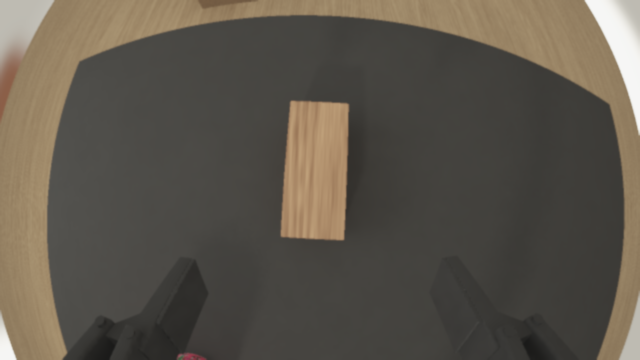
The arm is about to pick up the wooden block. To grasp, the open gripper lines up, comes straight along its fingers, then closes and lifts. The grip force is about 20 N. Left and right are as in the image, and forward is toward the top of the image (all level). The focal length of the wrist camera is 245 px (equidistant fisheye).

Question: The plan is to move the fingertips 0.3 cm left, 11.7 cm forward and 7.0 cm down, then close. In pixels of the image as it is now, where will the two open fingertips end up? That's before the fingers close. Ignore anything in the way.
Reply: (249, 98) and (381, 98)

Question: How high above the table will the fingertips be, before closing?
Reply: 6.0 cm

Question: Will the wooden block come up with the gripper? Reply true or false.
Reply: false

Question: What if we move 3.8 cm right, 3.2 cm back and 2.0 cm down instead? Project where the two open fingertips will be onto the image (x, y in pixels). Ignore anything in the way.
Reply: (292, 328) and (470, 310)

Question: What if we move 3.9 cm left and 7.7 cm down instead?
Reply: (202, 247) and (337, 252)
